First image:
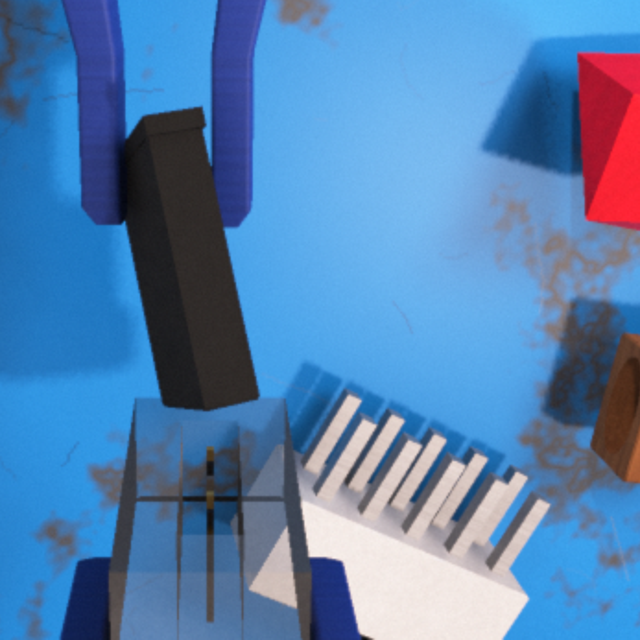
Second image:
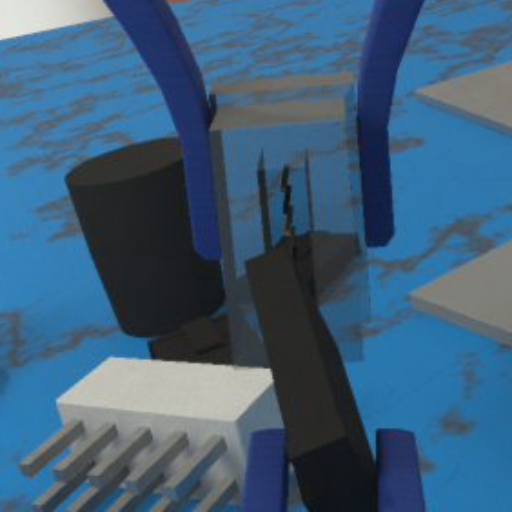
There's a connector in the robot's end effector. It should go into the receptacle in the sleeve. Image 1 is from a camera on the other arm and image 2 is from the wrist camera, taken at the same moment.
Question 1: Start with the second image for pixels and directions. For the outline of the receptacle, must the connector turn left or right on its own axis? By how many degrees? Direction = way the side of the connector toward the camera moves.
16° right
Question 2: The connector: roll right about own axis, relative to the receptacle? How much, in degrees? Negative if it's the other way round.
-16
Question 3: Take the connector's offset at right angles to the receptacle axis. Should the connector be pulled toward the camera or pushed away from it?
pulled
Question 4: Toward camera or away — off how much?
6 mm away from the camera.
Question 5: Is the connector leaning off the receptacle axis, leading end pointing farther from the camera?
No
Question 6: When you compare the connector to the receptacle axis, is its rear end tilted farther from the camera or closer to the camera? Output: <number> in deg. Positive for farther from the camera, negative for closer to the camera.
21
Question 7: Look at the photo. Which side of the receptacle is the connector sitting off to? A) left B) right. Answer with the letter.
B
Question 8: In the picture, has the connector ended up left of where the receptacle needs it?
No
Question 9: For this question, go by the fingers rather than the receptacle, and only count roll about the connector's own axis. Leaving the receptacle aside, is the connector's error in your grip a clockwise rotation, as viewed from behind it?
No
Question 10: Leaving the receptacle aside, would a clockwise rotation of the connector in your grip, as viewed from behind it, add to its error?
No
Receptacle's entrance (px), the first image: (210, 472)
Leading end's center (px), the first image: (207, 403)
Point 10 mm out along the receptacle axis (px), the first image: (210, 380)
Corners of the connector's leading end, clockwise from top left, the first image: (162, 407), (209, 396), (260, 399), (205, 412)
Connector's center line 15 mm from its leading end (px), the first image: (178, 262)
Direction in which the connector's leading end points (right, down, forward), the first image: [0.21, 0.97, -0.12]
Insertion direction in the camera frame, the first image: [0.00, 0.96, 0.27]
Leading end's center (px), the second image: (292, 305)
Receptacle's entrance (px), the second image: (288, 249)
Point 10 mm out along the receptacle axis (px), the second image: (284, 280)
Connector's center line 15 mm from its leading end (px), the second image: (320, 400)
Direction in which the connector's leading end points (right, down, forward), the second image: [-0.23, -0.54, 0.81]
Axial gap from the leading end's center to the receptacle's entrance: 5 mm
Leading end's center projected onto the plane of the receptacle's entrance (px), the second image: (293, 289)
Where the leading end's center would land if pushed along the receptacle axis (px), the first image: (207, 444)
